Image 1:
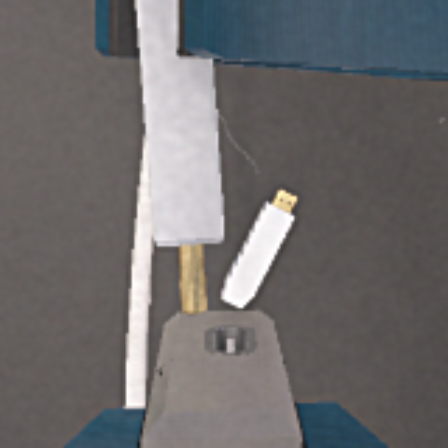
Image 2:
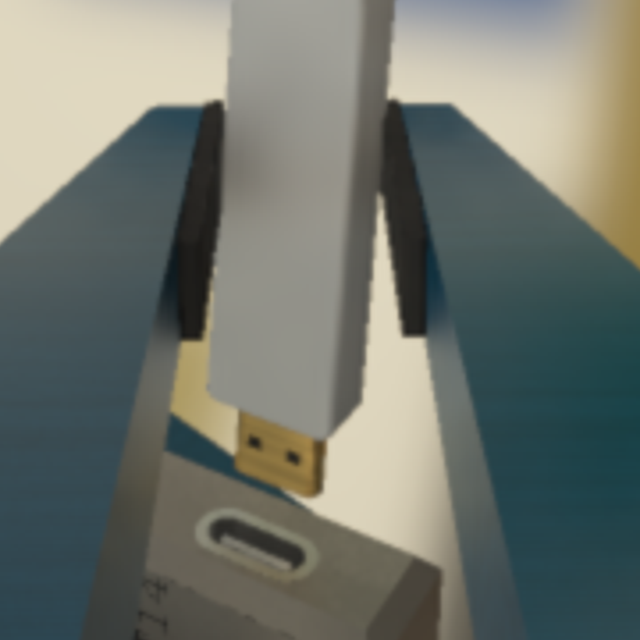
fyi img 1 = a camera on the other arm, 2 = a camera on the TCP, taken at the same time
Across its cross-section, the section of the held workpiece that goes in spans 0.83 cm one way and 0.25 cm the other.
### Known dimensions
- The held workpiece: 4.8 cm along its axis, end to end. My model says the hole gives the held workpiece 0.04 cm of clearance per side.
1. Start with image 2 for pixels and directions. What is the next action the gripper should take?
Tilt the held workpiece's tail end 2° left, pivoting on its tip. Move the held workpiece 1.7 mm left and 3.1 mm to the near side. Then push it straight in.
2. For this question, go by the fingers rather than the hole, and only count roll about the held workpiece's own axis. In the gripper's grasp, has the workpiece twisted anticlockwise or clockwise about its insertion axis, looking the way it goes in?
Clockwise
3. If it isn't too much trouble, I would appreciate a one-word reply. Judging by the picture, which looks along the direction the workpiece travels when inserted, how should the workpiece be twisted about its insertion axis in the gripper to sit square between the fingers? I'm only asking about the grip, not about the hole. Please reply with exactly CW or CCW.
CCW
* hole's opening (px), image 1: (230, 339)
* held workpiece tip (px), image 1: (194, 305)
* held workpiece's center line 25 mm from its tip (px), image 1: (176, 53)
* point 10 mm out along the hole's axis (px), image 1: (228, 241)
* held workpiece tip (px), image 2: (278, 478)
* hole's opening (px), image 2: (256, 543)
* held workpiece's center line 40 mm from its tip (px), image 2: (312, 18)
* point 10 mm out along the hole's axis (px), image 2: (258, 433)
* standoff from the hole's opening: 3.6 mm
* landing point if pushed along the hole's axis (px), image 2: (277, 517)
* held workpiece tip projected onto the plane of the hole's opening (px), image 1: (195, 340)
